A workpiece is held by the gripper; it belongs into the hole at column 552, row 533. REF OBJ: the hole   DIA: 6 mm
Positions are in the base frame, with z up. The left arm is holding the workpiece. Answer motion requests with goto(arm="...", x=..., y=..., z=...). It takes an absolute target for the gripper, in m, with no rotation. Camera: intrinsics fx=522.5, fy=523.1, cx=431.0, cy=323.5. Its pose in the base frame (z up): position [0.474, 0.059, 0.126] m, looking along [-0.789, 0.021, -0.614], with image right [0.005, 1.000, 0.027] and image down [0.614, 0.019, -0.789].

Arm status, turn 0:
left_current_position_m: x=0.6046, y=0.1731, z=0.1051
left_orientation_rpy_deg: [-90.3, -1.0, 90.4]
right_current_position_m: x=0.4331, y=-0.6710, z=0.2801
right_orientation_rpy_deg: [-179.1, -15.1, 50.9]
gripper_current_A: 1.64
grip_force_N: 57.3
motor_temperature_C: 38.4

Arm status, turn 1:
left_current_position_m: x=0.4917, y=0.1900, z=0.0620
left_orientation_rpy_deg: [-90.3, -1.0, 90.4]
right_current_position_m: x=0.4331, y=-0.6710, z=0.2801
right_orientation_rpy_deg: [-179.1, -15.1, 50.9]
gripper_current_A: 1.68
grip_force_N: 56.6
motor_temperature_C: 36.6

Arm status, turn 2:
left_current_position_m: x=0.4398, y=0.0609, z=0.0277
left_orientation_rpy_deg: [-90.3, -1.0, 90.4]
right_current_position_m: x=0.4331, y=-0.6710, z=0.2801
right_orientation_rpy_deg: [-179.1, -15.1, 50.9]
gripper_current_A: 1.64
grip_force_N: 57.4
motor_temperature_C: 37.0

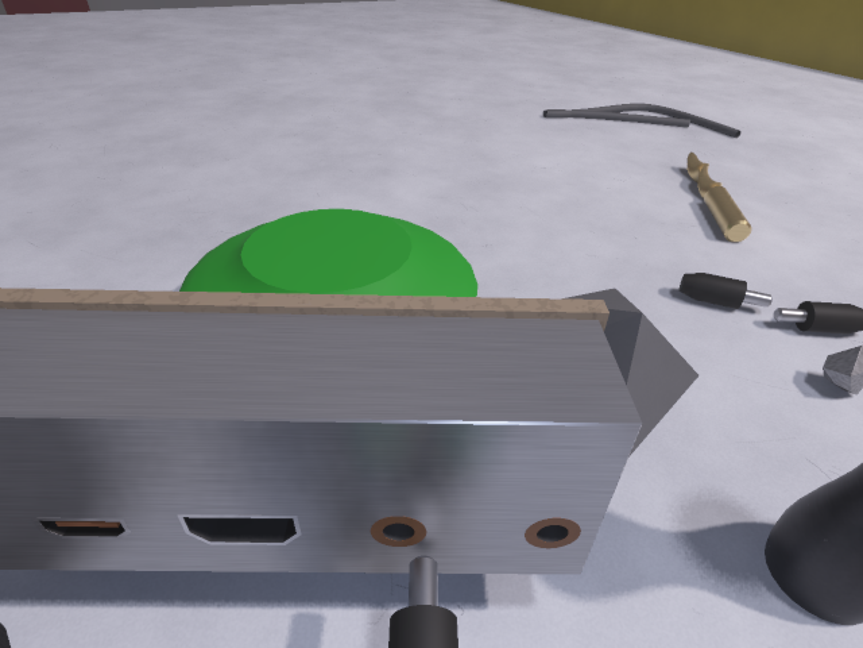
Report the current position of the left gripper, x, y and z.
x=0.4398, y=0.0609, z=0.0277
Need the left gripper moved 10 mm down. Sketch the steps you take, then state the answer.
Now at x=0.4398, y=0.0609, z=0.0277
Move by x=0.0000, y=0.0000, z=-0.0100
x: 0.4398 + 0.0000 = 0.4398
y: 0.0609 + 0.0000 = 0.0609
z: 0.0277 - 0.0100 = 0.0177
Answer: goto(arm="left", x=0.4398, y=0.0609, z=0.0177)
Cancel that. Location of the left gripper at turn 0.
x=0.6046, y=0.1731, z=0.1051
